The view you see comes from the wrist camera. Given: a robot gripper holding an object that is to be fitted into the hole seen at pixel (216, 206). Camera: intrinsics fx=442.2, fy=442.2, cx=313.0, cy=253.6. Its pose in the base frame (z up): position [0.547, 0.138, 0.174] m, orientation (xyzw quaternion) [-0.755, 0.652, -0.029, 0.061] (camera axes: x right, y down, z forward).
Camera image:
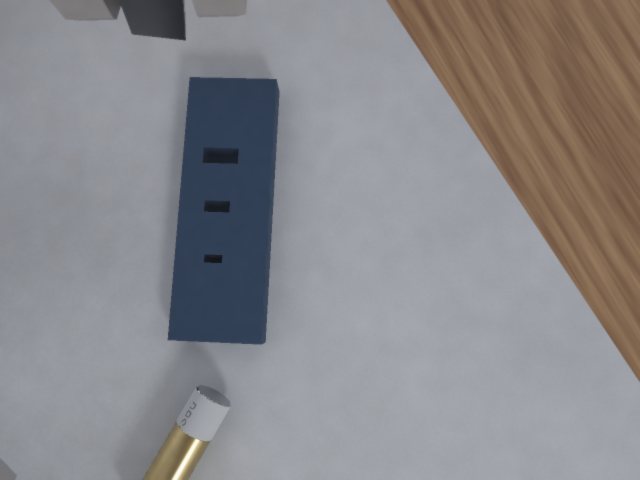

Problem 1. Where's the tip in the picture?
(159, 26)
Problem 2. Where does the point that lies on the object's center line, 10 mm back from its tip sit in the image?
(153, 1)
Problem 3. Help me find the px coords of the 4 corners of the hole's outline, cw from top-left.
(204, 200), (230, 201), (229, 212), (203, 211)
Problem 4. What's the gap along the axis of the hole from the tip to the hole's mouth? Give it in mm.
90 mm
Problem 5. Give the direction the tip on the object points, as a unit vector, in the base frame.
[0.19, 0.32, -0.93]
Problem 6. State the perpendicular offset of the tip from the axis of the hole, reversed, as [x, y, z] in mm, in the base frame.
[-11.6, 10.8, 0.0]
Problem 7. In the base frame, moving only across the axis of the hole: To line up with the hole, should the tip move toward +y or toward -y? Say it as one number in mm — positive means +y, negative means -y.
11
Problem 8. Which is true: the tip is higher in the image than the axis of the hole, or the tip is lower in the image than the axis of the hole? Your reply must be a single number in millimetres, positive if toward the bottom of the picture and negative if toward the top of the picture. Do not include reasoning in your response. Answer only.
-10
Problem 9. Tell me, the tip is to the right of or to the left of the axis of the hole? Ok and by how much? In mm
right, 12 mm
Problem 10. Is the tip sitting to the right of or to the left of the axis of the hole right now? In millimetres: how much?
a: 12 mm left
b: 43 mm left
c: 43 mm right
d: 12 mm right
d
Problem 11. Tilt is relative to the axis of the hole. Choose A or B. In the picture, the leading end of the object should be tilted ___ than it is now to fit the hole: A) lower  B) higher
A
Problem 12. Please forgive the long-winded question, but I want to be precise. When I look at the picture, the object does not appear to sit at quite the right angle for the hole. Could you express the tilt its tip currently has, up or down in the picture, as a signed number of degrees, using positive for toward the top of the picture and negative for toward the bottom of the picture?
+14°
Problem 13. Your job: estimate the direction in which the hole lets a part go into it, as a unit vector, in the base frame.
[0.00, 0.00, -1.00]
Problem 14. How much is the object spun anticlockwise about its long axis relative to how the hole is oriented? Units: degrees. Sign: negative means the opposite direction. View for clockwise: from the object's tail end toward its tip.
3
